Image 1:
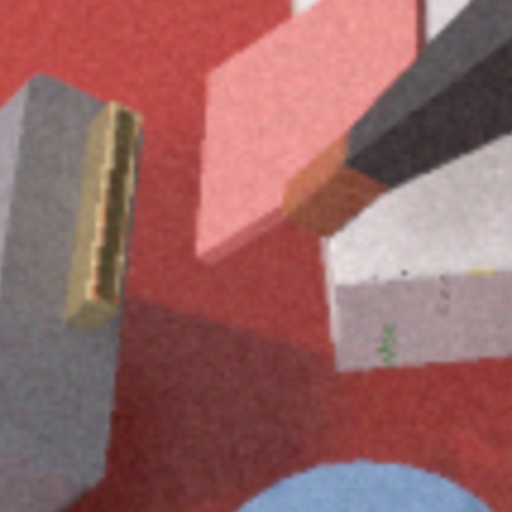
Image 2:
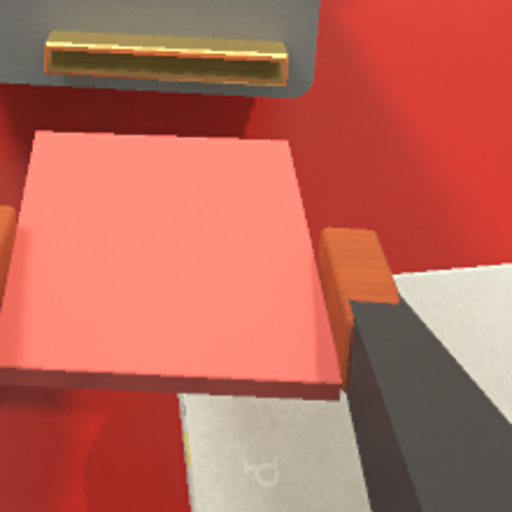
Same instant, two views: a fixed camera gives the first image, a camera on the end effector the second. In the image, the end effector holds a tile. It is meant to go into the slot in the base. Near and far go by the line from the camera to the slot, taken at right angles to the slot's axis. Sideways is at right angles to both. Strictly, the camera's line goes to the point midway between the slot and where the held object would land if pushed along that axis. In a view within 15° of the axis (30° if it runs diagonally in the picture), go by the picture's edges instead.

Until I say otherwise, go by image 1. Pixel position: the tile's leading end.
(208, 168)
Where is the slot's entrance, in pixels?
(115, 203)
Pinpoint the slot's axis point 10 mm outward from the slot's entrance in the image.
(145, 176)
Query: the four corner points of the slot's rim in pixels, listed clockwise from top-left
(118, 107), (135, 115), (112, 303), (95, 295)
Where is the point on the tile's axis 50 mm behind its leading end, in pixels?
(417, 34)
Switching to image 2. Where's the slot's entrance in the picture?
(164, 64)
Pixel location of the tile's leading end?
(160, 143)
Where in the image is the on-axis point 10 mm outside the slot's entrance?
(163, 83)
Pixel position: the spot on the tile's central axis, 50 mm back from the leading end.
(164, 377)
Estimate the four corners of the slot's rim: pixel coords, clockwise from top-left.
(51, 49), (281, 61), (279, 80), (51, 68)
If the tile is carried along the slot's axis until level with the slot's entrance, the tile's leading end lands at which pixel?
(163, 103)
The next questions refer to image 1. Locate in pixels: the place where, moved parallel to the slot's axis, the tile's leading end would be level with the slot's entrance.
(151, 220)
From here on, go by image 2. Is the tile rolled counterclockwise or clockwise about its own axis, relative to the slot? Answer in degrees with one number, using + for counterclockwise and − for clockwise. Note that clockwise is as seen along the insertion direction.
0.0
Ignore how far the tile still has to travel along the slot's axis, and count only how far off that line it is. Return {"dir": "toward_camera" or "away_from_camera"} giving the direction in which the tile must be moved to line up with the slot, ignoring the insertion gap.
{"dir": "toward_camera"}
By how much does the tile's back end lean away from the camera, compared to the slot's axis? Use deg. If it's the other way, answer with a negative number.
10.9
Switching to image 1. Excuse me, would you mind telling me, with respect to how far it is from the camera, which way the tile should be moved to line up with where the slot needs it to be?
Nearer the camera
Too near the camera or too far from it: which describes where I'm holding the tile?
Too far from it.
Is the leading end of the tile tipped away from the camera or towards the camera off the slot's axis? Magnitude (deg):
Towards, 7.8 degrees
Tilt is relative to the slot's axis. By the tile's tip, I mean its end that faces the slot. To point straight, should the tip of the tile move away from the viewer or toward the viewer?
away
